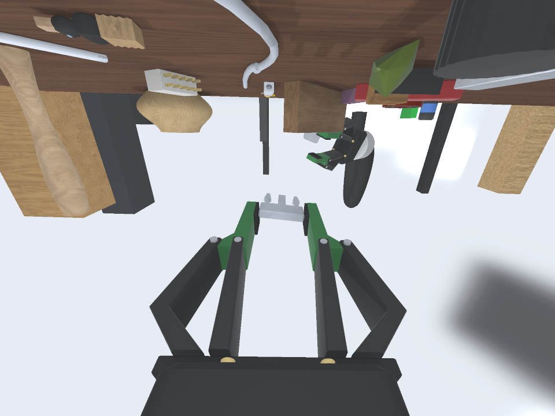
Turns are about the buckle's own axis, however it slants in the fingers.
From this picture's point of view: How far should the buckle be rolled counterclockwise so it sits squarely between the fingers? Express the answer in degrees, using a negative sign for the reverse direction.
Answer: 5.8

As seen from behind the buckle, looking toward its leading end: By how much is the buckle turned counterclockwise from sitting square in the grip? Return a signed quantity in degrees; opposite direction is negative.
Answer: -5.8
